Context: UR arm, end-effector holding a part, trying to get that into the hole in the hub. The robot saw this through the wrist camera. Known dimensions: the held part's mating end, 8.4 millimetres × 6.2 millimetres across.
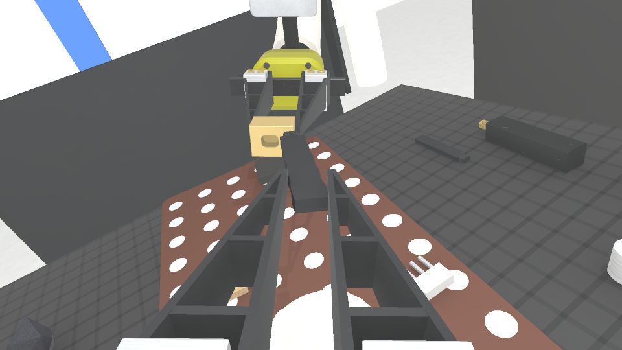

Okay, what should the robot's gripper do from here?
Swing the part's rear end 8° left and 7° away from the camera, pivoting on its tip. Move the part 10.3 mm left and 9.0 mm away from the camera. Then guide it straight in.
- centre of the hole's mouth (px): (269, 141)
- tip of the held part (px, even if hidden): (291, 136)
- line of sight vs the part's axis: 19°
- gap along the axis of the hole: 6.8 mm
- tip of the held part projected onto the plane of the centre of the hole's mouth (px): (291, 131)
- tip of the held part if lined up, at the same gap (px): (268, 146)
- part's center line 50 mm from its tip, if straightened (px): (282, 185)
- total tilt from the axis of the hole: 11°
